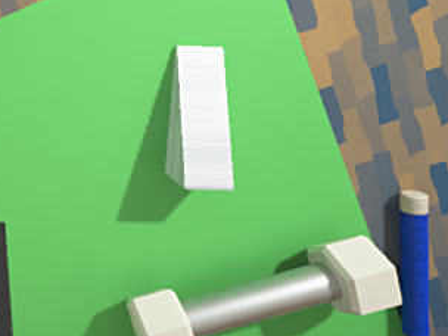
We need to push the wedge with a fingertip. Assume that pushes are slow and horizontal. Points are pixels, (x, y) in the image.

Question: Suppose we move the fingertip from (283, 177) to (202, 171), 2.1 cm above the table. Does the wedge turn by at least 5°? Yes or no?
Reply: Yes

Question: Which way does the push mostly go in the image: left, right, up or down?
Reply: left
